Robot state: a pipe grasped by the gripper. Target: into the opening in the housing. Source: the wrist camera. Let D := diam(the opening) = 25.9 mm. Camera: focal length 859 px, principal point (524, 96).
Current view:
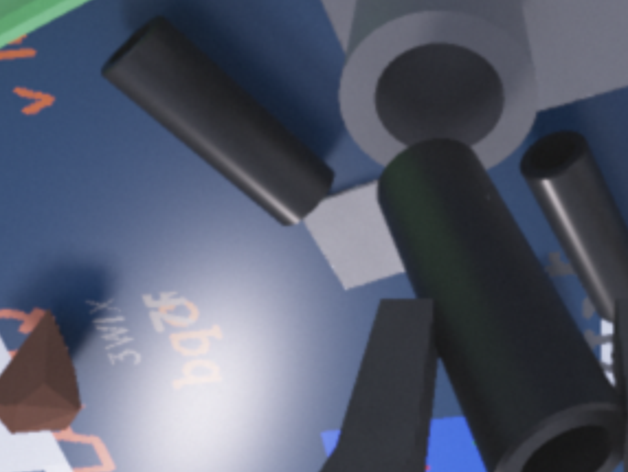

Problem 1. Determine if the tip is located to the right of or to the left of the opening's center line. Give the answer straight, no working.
left
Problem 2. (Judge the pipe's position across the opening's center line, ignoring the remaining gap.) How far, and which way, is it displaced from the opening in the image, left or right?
1.8 mm left
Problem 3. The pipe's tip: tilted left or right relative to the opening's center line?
left
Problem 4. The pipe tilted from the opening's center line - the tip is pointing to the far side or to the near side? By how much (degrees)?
1° to the near side
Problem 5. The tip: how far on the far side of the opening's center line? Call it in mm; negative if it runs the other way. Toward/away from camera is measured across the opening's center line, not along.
12.3
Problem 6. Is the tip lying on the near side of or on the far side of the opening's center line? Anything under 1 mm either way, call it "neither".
far side
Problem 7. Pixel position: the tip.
(430, 184)
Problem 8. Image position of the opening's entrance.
(440, 100)
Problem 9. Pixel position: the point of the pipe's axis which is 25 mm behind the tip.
(472, 269)
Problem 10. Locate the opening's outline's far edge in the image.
(439, 153)
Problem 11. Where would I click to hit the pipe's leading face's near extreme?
(430, 139)
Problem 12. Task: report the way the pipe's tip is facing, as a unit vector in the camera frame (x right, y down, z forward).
[-0.38, -0.51, 0.77]
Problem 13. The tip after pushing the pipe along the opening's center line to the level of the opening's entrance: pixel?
(430, 150)
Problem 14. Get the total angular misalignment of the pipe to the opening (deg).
17
